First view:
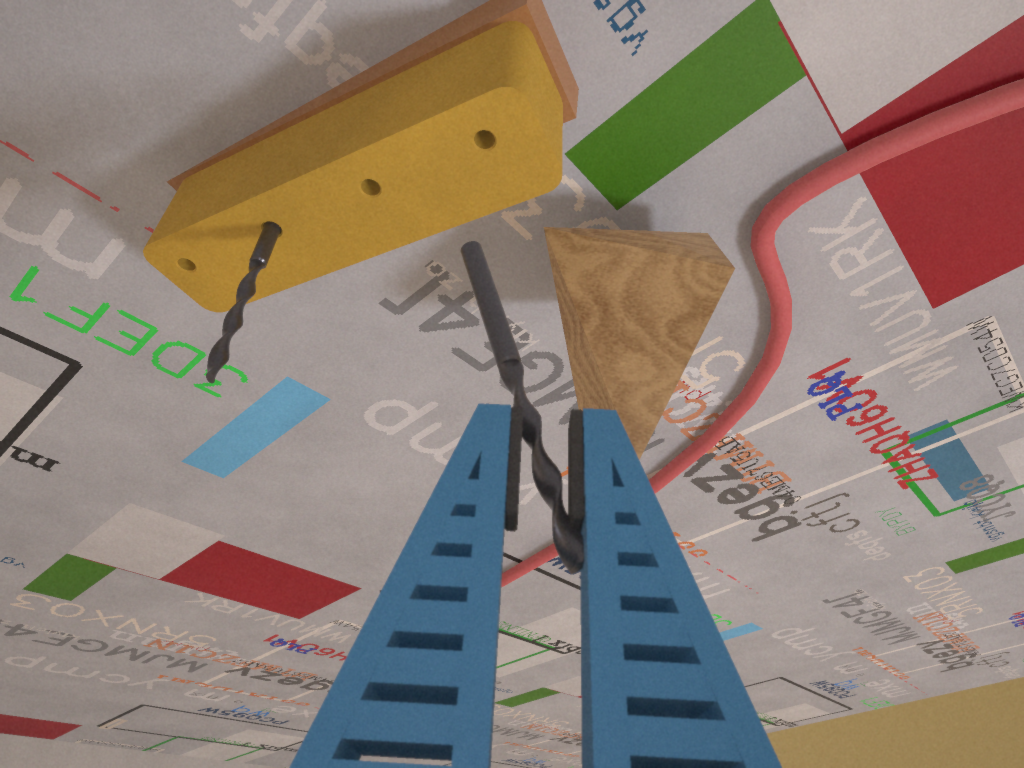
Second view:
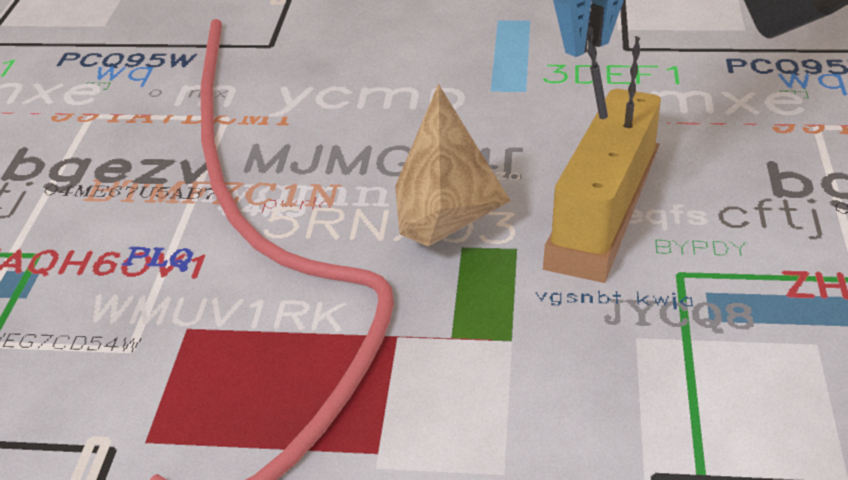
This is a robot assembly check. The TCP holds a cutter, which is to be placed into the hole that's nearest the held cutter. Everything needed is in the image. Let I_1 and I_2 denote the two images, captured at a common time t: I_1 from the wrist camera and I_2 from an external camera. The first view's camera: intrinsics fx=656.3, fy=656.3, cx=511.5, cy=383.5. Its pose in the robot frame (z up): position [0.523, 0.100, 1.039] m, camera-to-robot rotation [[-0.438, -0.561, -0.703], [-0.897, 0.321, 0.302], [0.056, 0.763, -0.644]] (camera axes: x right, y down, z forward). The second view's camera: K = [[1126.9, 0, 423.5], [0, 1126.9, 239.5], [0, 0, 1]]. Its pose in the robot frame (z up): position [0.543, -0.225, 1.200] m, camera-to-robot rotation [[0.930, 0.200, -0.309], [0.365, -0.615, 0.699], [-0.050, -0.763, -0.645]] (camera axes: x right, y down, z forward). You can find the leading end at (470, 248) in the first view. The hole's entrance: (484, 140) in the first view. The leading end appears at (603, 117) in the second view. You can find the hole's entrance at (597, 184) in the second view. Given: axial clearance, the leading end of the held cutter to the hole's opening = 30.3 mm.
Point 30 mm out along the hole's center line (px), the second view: (603, 117)
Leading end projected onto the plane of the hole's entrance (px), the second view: (597, 184)
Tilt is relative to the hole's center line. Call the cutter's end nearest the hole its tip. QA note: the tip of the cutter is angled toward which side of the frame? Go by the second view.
Right
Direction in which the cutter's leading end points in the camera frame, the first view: [-0.26, -0.78, 0.57]
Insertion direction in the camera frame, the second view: [0.01, 0.83, 0.56]
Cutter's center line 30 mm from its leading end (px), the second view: (592, 54)
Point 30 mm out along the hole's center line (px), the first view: (470, 246)
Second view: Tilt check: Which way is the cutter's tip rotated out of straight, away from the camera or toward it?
The tip is rotated 13.6° away from the camera.
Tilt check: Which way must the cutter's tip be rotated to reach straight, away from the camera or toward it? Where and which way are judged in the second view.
The tip must be rotated 13.6° toward the camera.
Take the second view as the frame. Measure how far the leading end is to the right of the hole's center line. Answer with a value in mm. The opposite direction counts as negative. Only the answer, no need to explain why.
-0.1
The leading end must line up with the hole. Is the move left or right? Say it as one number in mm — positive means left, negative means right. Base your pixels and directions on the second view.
-0.1
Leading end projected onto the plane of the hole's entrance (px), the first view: (484, 141)
